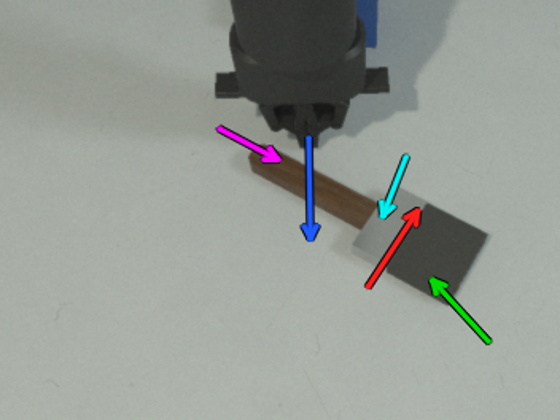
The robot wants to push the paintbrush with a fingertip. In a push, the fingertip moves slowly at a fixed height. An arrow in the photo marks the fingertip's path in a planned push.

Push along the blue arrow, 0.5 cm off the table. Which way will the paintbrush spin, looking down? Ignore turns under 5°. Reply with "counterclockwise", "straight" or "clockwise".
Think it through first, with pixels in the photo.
The push goes from [308, 137] to [310, 238].
In the photo, it goes mostly down.
The center of mass is at [379, 222].
The push's line passes left of the center of mass.
Pushing down, left of the center of mass, turns it counterclockwise.
Answer: counterclockwise
